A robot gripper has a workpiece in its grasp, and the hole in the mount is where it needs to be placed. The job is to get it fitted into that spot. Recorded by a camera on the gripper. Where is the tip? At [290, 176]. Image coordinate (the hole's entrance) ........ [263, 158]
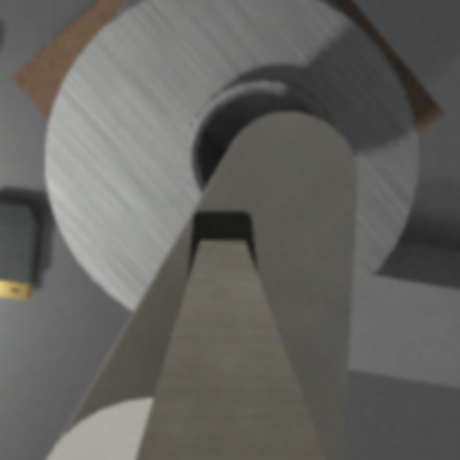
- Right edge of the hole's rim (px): [327, 144]

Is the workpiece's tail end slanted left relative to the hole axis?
Yes

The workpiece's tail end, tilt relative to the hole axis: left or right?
Left

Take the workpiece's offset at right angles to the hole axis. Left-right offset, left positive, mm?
-5.2 mm
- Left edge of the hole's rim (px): [199, 171]

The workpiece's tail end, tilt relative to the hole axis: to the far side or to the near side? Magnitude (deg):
Near side, 3°

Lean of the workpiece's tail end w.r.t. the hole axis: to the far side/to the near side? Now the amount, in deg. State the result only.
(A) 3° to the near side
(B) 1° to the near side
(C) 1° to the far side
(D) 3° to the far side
A
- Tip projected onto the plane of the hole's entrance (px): [285, 156]
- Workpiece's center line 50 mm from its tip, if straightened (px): [315, 276]
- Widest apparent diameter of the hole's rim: 132 px
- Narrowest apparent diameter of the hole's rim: 125 px
